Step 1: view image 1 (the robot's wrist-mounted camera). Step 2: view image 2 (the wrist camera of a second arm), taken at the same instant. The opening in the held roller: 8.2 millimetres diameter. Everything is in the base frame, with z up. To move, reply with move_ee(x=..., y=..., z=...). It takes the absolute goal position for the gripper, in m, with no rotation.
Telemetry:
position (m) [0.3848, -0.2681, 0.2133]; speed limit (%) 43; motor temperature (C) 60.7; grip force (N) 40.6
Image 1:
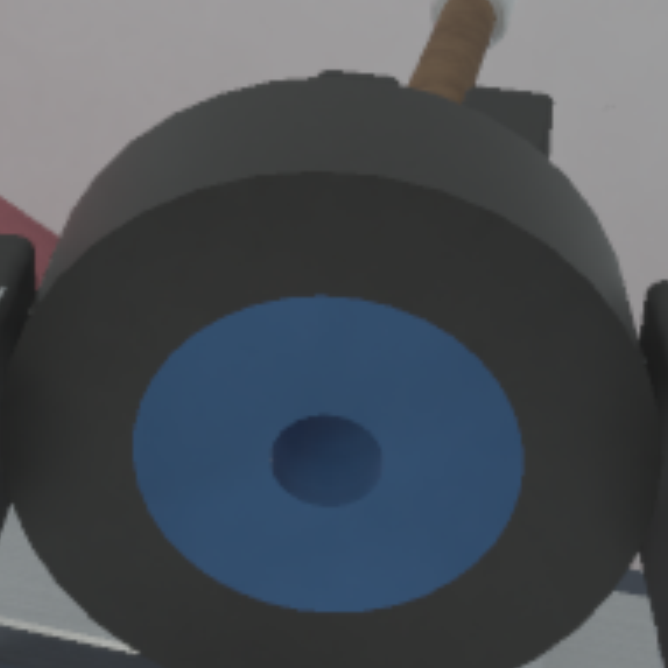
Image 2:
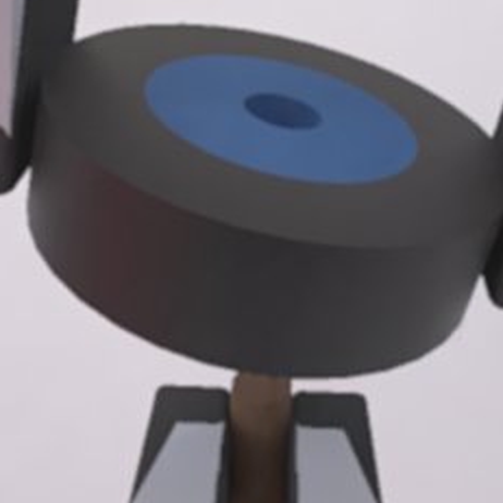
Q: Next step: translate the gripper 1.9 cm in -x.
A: move_ee(x=0.3658, y=-0.2681, z=0.2133)
